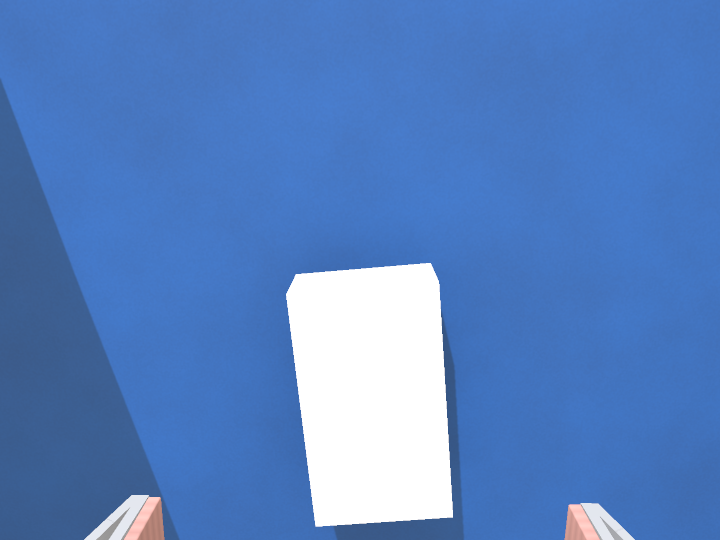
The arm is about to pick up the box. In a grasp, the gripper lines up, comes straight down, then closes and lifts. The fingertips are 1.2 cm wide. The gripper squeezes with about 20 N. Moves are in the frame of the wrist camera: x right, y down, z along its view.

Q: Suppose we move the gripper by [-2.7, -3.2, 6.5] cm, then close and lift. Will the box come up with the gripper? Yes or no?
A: No
